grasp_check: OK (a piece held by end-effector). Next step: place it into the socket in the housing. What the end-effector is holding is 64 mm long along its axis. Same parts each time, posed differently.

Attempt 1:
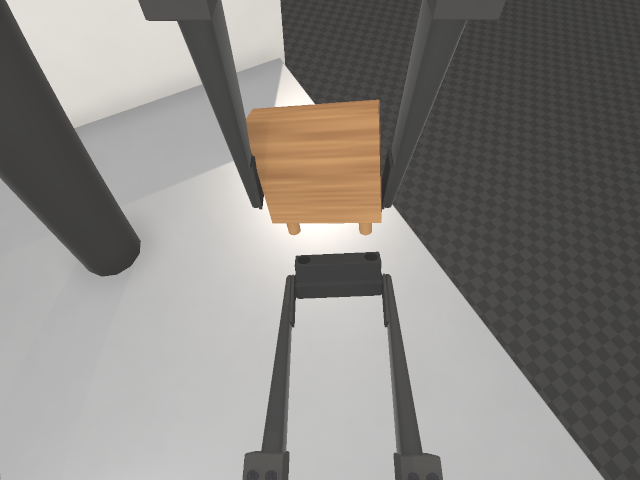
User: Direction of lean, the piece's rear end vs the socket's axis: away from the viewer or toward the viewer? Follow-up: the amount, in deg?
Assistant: 9.4° toward
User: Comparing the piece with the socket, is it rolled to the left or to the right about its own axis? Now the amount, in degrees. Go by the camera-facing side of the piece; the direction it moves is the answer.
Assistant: 9.4° left
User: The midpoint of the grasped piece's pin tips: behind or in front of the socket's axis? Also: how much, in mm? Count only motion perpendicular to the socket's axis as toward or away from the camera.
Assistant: 3.0 mm in front
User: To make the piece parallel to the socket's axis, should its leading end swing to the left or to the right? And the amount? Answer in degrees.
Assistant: 4.3° left
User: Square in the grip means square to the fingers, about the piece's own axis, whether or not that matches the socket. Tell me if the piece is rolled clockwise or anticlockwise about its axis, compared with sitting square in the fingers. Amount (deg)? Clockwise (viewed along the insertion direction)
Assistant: 8.3° clockwise
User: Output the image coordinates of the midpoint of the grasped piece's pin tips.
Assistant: (329, 231)

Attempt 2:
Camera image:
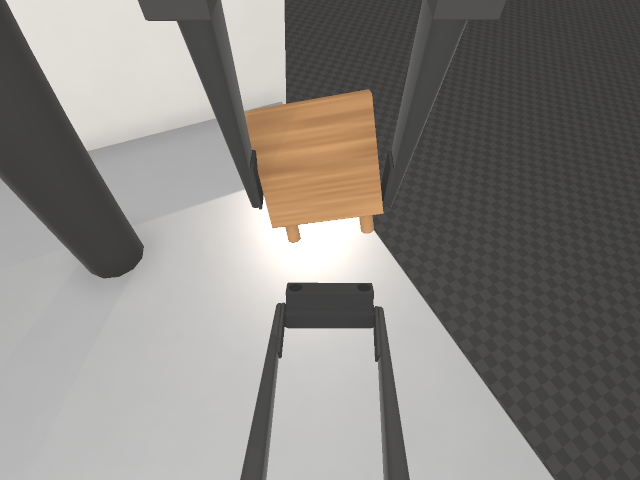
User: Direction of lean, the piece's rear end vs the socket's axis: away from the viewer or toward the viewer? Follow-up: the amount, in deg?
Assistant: 1.1° toward
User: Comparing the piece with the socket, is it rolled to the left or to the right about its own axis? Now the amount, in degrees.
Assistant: 2.8° left
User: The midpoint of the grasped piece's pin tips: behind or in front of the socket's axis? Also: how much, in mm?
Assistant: 0.0 mm
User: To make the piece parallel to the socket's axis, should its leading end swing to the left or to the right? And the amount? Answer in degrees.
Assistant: 9.5° left
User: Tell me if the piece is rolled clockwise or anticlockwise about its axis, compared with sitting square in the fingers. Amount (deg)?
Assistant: 2.8° clockwise
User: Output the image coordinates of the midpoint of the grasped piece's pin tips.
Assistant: (330, 235)

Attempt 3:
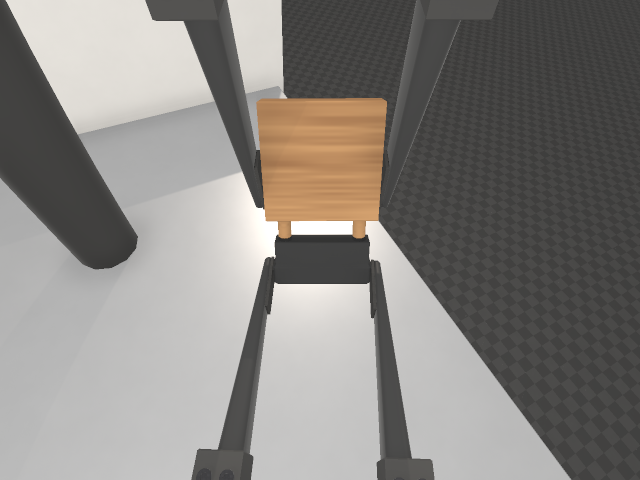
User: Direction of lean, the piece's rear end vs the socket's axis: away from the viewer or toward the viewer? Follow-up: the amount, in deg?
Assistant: 0.1° toward
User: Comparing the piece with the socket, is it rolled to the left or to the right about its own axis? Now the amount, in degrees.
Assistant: 0.0°
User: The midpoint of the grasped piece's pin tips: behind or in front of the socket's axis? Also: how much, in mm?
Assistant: 0.3 mm behind
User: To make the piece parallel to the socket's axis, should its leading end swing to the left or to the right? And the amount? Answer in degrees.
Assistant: 0.1° left
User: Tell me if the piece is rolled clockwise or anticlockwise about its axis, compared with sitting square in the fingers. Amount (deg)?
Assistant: 0.0°
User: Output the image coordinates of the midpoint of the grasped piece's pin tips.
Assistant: (321, 236)

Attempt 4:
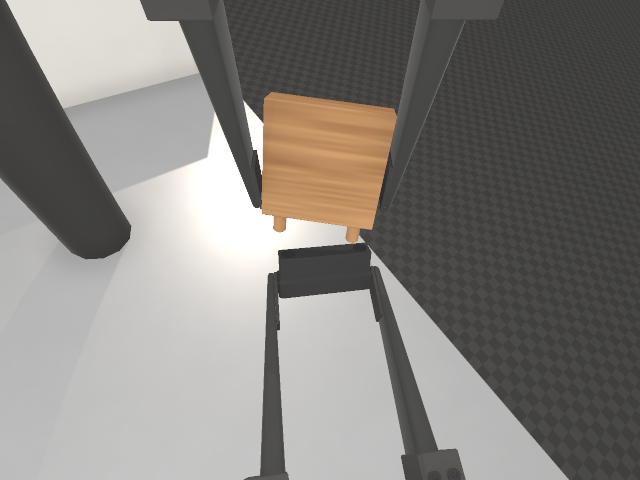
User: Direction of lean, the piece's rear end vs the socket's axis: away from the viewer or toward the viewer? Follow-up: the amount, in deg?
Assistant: 3.0° toward
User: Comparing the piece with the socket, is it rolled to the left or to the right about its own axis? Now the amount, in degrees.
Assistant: 15.6° left
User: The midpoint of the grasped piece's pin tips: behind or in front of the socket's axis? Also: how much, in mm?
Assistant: 2.8 mm behind
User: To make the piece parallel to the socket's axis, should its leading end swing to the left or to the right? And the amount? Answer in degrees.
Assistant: 5.7° right
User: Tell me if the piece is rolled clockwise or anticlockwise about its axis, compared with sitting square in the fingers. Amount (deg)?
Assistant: 5.1° clockwise
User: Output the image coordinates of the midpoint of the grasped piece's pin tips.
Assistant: (315, 234)

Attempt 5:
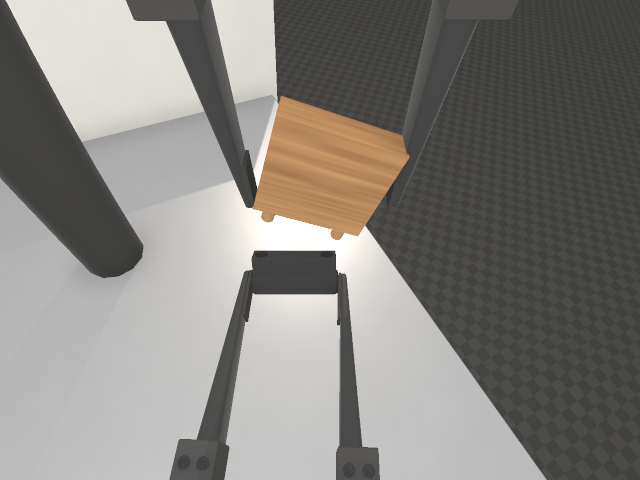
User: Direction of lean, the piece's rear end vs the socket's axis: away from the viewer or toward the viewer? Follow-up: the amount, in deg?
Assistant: 27.2° toward
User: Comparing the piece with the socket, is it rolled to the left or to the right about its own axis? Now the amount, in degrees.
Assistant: 0.0°
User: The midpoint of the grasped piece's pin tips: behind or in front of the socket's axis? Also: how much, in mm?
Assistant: 8.4 mm in front
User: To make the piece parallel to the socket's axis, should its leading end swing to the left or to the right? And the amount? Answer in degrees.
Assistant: 15.8° right
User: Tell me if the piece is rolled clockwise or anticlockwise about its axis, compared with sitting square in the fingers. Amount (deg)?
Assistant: 4.1° clockwise
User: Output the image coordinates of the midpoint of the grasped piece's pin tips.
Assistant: (302, 227)

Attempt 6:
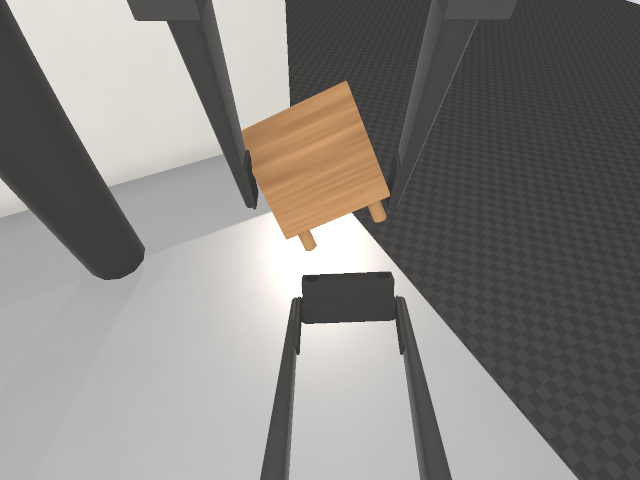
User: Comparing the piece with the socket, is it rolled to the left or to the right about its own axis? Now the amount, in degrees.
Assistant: 0.0°
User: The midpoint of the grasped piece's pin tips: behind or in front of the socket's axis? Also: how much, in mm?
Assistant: 0.4 mm in front
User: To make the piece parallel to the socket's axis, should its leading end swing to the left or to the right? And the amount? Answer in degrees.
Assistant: 21.0° left
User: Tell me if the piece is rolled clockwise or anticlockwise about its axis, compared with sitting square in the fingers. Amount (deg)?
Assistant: 0.3° clockwise
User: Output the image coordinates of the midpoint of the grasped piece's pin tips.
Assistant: (345, 234)

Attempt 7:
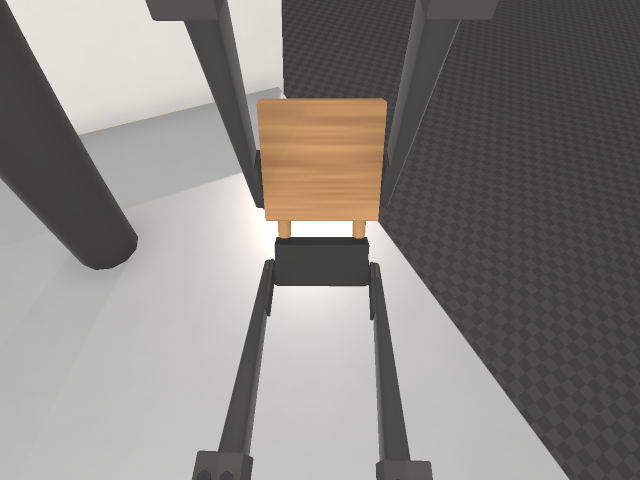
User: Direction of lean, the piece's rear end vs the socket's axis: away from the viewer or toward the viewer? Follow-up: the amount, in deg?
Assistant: 0.0°
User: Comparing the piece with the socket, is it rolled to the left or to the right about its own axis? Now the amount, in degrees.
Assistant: 0.0°
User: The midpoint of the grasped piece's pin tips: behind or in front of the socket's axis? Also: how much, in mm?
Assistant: 0.0 mm
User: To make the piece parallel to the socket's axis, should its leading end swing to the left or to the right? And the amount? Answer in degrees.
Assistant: 0.0°
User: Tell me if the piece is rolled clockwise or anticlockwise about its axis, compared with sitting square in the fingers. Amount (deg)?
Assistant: 0.0°
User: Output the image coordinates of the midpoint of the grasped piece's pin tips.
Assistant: (321, 236)

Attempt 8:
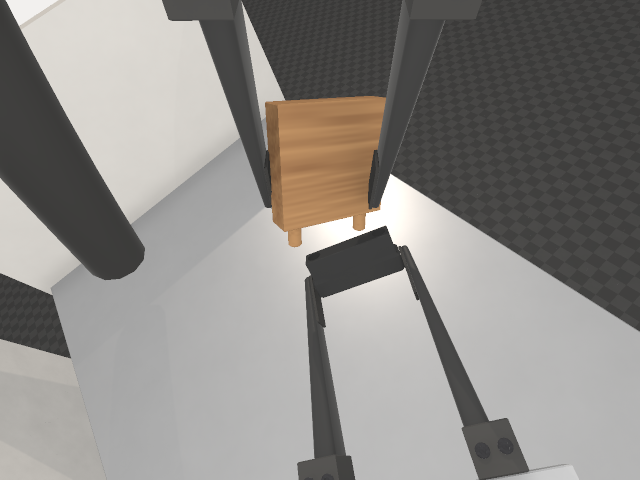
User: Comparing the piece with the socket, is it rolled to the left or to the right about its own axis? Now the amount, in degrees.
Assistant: 29.5° right
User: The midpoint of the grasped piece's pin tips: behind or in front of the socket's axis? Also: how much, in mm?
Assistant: 7.1 mm in front
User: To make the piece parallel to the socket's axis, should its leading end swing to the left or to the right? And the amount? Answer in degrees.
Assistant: 23.1° right
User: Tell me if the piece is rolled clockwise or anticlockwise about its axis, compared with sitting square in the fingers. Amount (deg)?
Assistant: 29.5° anticlockwise
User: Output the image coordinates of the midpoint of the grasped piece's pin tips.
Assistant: (328, 236)
